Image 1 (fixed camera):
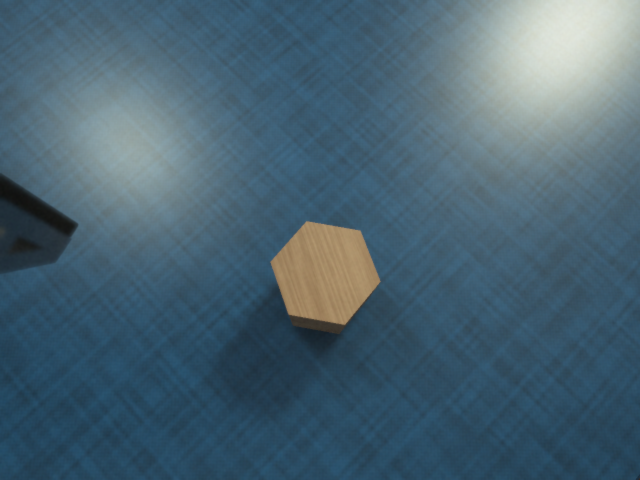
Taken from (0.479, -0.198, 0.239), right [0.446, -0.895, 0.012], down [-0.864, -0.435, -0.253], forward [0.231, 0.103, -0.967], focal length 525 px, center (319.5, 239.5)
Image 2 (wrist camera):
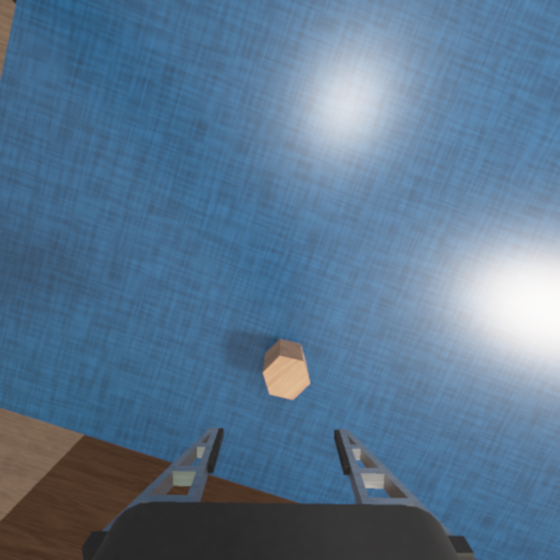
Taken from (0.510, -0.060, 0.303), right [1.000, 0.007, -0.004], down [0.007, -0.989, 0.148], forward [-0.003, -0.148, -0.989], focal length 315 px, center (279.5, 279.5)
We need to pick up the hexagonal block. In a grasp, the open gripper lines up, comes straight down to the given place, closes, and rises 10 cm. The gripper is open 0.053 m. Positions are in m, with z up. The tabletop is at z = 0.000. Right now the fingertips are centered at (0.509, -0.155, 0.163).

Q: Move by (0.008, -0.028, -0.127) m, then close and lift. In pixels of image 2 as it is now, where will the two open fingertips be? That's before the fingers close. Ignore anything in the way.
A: (259, 371) and (318, 371)

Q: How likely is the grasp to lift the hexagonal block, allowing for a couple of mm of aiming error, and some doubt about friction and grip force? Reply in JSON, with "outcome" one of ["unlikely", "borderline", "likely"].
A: {"outcome": "likely"}

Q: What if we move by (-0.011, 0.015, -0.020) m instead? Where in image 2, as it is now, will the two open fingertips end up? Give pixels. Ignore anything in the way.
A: (209, 382) and (307, 383)

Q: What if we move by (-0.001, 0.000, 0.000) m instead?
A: (221, 431) and (331, 432)

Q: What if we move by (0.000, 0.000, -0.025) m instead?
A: (231, 404) and (326, 405)

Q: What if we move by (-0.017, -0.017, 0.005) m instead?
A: (187, 471) and (298, 472)

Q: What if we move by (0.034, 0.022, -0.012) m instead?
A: (294, 377) and (398, 378)

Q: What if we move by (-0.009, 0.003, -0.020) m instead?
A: (214, 403) and (311, 404)

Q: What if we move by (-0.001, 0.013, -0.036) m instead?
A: (233, 372) and (323, 374)

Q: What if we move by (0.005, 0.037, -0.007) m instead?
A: (236, 353) and (345, 355)
